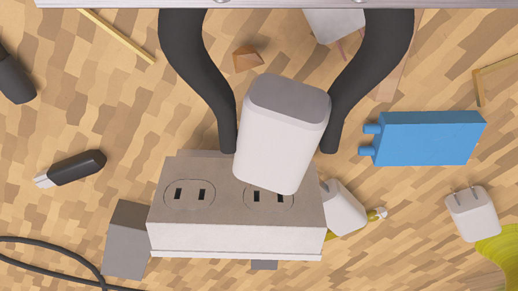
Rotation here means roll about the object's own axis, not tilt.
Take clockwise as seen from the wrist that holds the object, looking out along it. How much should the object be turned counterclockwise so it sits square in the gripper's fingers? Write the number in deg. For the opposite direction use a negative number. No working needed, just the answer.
17

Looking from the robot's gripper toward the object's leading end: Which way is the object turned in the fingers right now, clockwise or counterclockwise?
Clockwise

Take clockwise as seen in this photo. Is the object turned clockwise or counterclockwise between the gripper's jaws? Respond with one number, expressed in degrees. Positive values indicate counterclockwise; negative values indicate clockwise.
-17
